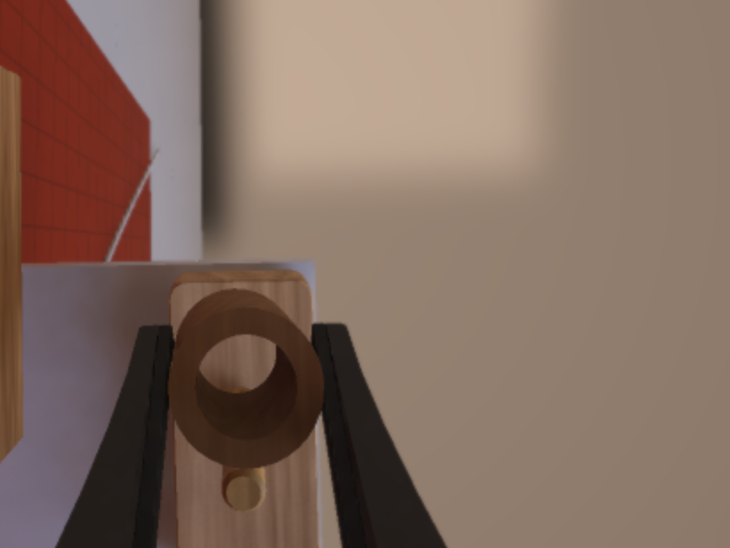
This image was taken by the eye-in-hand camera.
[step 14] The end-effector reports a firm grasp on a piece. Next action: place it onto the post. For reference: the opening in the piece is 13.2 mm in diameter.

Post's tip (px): (243, 493)
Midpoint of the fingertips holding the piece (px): (241, 332)
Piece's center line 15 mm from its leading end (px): (243, 377)
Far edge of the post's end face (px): (243, 510)
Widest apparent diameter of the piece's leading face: 127 px
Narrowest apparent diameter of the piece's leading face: 122 px
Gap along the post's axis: 4 mm
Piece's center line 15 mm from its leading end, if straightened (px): (235, 391)
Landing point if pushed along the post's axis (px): (236, 342)
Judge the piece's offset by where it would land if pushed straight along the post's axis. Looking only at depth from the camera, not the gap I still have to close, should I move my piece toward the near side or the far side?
Toward the far side.
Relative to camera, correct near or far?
Far
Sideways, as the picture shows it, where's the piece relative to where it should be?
Too far left
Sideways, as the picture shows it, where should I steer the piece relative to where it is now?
Further right
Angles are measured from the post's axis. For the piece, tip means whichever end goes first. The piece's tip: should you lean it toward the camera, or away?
toward
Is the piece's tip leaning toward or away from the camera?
It's leaning away from the camera.
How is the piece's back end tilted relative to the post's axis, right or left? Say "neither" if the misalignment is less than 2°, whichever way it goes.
Right
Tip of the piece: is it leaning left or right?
Left.
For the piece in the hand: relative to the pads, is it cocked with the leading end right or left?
Left
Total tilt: 8°
